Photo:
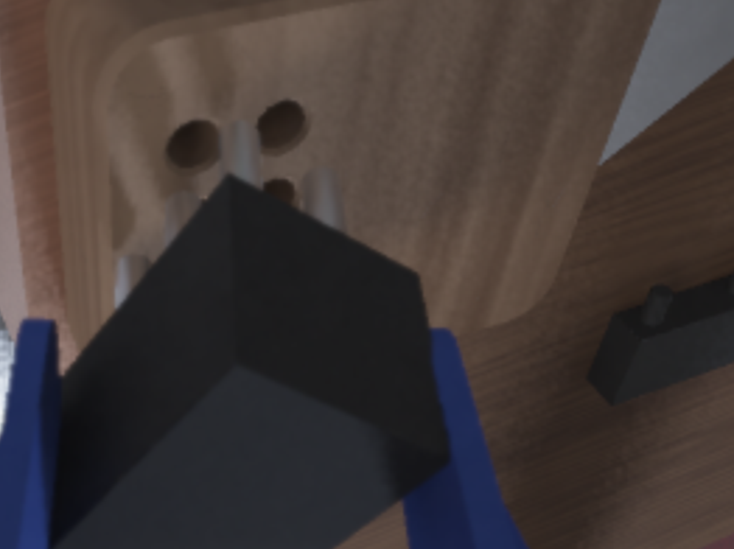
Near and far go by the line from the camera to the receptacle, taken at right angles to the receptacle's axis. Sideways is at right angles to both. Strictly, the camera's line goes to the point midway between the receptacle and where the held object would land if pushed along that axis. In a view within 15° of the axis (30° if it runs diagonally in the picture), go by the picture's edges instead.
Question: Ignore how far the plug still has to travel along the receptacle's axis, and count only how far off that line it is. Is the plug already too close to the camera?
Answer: Yes
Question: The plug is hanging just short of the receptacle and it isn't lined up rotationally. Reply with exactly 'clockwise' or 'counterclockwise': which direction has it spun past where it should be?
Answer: clockwise
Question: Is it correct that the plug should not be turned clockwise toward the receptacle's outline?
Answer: Yes
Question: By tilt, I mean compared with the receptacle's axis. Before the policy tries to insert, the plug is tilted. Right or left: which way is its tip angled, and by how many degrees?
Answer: Right, 20.1 degrees
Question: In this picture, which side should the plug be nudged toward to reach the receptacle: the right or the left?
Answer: It should be nudged toward the right.
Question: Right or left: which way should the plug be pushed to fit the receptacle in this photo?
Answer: It should be pushed to the right.
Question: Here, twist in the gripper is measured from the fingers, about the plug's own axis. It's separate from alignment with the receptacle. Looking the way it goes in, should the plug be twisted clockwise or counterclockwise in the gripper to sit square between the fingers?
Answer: It should be twisted counterclockwise in the gripper.
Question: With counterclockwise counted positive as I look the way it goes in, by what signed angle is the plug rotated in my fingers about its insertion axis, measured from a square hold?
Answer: -30.8°
